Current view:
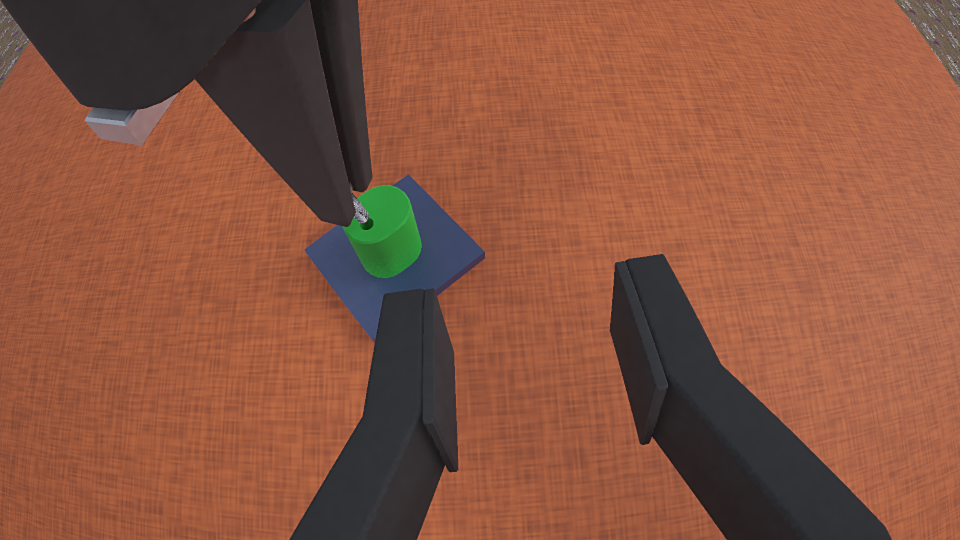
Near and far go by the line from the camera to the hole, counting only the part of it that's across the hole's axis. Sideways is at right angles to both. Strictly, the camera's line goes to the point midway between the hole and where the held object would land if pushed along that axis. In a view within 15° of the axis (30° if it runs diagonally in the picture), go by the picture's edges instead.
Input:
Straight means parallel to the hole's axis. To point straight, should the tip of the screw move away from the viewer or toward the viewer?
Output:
toward
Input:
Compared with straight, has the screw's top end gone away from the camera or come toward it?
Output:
Toward
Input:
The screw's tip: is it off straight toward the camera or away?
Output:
Away, by 8.1°.
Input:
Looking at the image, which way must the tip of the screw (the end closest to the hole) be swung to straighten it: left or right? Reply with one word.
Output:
left
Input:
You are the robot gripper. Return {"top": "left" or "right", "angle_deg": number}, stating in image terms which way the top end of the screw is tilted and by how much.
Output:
{"top": "left", "angle_deg": 7.0}
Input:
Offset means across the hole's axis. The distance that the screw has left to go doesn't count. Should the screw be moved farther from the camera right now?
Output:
No
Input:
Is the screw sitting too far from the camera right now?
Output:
Yes
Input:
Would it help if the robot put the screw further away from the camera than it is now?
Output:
No
